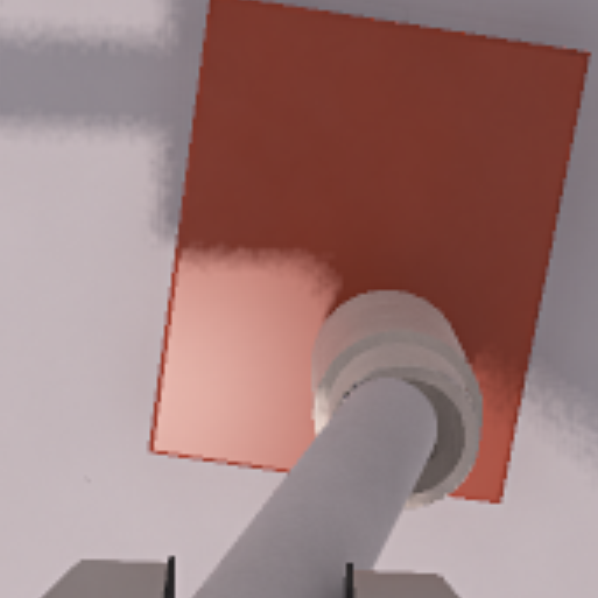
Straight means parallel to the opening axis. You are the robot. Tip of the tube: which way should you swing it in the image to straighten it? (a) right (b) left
b
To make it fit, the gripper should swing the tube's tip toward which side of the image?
Left
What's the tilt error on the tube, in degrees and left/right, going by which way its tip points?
12° right
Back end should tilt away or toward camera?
away
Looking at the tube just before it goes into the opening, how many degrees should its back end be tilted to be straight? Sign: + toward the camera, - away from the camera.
-3°
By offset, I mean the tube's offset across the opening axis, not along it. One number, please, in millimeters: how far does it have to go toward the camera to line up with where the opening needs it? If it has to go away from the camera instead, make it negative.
-4.7 mm
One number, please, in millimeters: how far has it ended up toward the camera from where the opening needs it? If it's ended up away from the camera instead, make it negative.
+4.7 mm
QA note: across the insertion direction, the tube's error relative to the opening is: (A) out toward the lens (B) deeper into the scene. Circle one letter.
A
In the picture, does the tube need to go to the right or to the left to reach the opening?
It needs to go to the right.
